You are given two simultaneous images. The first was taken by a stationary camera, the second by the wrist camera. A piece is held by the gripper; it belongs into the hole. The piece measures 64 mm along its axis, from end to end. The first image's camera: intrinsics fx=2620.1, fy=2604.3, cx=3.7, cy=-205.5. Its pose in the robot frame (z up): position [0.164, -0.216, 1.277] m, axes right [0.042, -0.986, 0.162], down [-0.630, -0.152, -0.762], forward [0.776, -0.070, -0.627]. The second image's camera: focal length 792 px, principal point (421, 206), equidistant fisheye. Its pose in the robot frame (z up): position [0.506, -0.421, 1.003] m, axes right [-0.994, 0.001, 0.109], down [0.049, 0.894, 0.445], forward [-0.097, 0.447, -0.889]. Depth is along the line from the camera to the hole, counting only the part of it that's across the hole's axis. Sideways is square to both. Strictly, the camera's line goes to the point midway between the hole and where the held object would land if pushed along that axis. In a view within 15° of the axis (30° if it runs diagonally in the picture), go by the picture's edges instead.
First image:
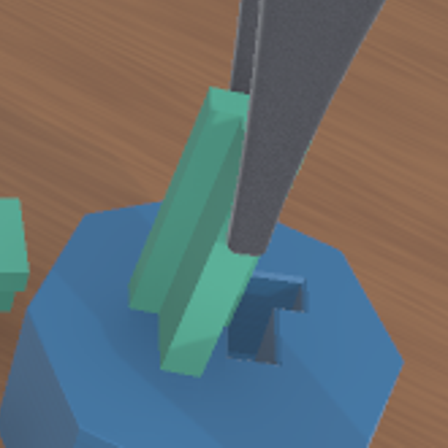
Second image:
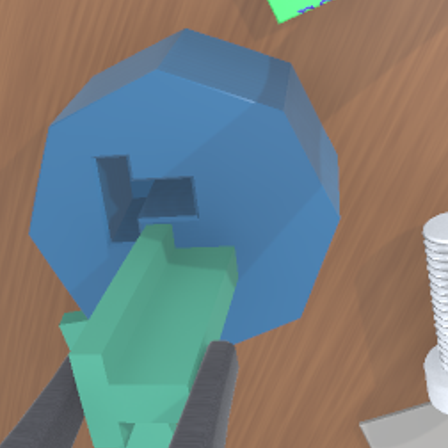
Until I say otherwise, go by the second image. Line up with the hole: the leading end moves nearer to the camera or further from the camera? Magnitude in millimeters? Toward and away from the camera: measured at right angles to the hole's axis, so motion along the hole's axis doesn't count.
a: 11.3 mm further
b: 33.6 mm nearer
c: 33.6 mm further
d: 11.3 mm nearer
d

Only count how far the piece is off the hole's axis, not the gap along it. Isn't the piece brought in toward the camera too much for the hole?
No

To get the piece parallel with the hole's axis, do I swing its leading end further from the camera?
no

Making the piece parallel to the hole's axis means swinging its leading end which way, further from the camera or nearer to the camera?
nearer

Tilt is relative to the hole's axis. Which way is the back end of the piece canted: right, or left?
It's canted left.
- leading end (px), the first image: (178, 333)
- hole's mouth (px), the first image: (251, 315)
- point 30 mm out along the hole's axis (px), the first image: (281, 229)
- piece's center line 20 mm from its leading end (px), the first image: (204, 274)
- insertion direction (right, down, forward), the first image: [-0.16, 0.76, 0.63]
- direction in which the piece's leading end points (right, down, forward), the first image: [-0.24, 0.77, 0.59]
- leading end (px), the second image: (194, 263)
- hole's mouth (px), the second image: (147, 200)
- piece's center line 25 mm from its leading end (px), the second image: (174, 308)
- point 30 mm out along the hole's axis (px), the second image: (122, 257)
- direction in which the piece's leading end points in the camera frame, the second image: [-0.07, -0.37, 0.93]
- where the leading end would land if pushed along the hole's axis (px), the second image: (195, 257)
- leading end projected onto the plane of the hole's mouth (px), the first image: (176, 342)
